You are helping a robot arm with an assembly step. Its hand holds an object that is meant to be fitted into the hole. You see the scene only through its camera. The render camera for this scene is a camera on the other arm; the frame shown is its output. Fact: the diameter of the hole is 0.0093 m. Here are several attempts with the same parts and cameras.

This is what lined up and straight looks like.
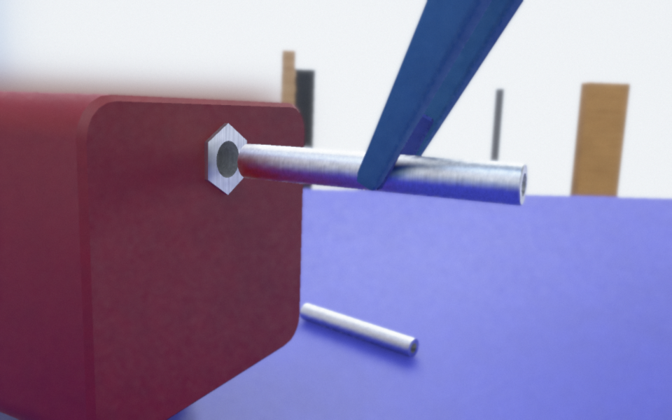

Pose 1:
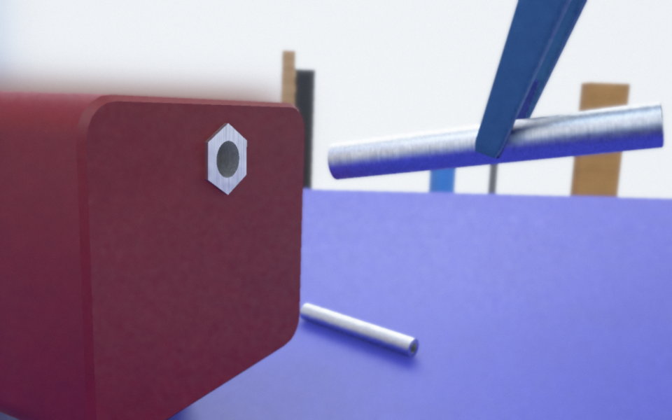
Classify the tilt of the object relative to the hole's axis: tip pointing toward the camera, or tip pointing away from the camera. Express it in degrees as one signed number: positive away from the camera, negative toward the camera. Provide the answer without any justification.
-1
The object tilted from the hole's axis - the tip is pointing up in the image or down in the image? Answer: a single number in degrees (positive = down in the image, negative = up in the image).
+10
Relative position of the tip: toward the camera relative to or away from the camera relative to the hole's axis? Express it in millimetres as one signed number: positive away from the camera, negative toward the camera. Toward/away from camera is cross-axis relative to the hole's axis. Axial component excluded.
+0.9

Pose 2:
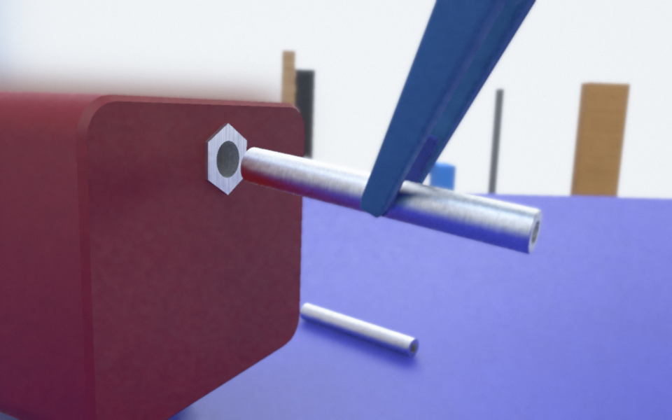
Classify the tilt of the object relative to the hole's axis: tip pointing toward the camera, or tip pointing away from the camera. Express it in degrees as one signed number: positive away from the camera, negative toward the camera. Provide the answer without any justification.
+3
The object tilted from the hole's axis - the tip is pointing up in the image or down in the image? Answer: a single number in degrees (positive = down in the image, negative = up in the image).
-7
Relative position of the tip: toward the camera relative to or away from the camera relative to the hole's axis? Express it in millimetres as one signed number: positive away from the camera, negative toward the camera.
-4.8

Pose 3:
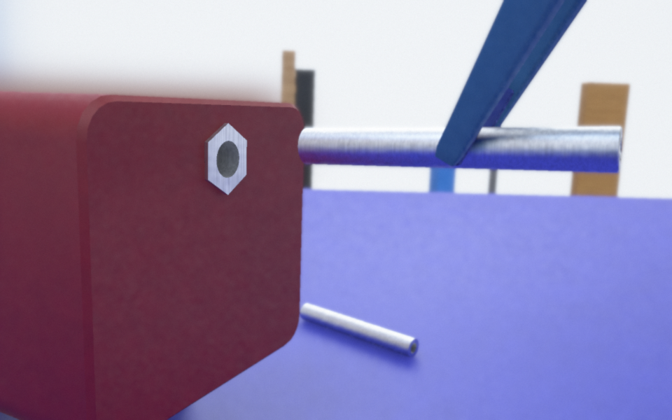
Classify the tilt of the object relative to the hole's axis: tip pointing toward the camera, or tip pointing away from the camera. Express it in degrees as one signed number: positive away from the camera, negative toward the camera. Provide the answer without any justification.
+1
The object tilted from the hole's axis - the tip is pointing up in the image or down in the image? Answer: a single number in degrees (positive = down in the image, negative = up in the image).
+3
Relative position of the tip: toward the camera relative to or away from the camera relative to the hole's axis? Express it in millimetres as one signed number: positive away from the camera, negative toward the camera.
-0.1

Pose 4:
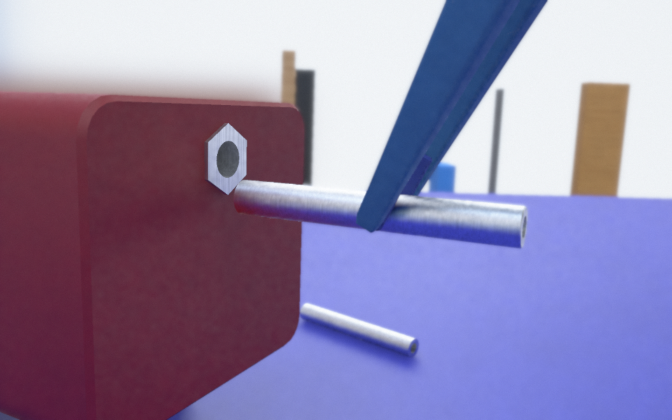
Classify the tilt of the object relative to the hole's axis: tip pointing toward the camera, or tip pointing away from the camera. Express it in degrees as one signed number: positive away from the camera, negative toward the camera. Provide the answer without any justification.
-1
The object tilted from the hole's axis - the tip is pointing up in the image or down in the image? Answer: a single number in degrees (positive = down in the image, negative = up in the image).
0
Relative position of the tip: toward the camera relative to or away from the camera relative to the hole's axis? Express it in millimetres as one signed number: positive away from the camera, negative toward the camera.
-1.7

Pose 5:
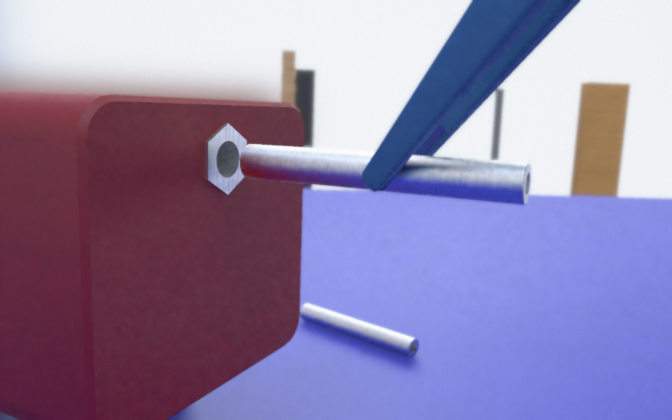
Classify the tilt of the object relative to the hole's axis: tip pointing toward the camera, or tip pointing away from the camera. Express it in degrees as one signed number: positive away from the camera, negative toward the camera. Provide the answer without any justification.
0
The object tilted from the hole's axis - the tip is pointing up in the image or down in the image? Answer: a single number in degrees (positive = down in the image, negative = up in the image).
0
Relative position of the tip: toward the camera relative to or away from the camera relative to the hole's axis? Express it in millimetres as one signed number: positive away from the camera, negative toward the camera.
0.0
